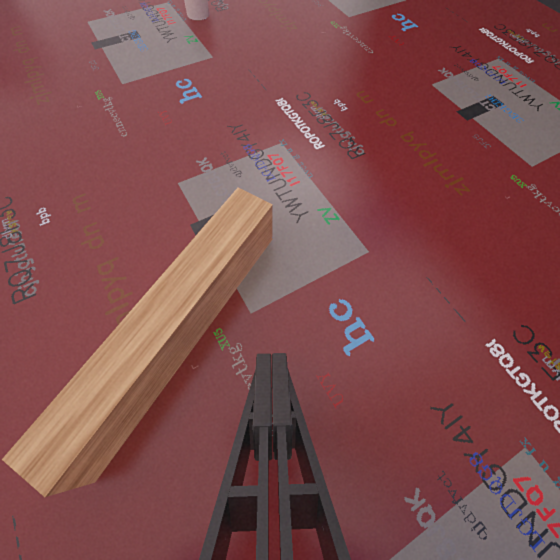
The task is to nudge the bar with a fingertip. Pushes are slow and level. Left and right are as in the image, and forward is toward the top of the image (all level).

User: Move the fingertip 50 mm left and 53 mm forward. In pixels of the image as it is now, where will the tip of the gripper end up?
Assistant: [169, 255]

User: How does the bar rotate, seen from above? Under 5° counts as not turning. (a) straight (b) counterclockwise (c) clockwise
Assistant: b
